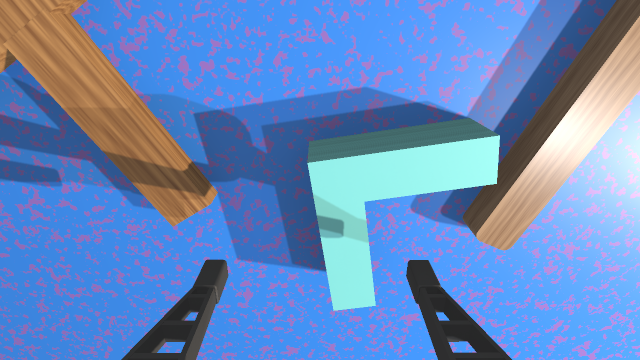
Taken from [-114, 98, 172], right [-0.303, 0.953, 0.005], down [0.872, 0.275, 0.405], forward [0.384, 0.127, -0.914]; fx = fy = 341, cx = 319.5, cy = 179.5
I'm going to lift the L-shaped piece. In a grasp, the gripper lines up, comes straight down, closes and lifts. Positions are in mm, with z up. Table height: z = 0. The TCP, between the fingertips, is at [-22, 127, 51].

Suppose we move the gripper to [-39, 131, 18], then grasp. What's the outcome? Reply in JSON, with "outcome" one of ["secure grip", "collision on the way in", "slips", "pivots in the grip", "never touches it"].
{"outcome": "secure grip"}

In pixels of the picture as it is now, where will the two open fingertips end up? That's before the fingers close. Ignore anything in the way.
[258, 203] and [411, 203]

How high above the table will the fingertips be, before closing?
18 mm
